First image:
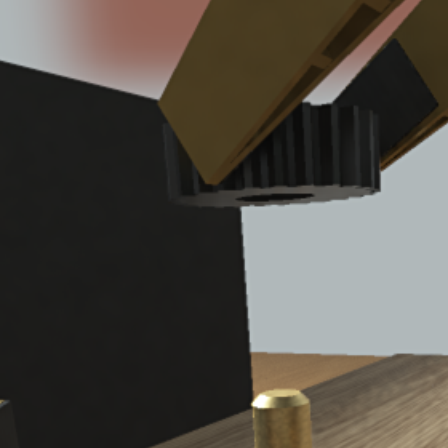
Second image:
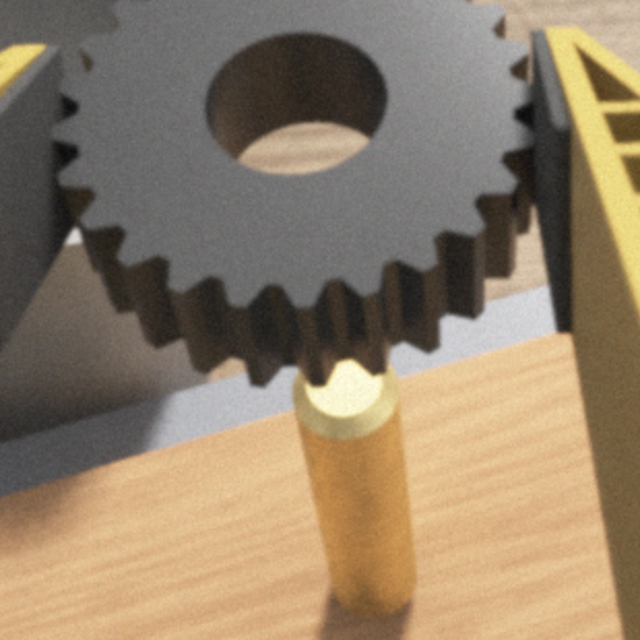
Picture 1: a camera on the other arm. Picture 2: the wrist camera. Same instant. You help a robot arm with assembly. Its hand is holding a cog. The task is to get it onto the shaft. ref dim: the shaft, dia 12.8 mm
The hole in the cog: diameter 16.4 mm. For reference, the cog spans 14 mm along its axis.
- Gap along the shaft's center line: 41 mm
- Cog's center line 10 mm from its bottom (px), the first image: x=272, y=145
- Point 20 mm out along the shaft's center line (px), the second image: x=330, y=292
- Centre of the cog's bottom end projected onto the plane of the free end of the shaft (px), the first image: x=285, y=393
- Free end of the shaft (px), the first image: x=280, y=393
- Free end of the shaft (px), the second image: x=344, y=382
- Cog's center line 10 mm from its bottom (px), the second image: x=300, y=125
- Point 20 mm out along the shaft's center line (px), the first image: x=275, y=301
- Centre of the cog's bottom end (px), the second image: x=310, y=189
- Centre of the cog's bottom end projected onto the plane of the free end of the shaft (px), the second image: x=342, y=393
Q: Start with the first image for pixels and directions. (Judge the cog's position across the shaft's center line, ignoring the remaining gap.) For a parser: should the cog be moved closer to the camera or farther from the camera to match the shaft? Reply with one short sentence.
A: It should be moved farther from the camera.
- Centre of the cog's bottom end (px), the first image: x=275, y=197
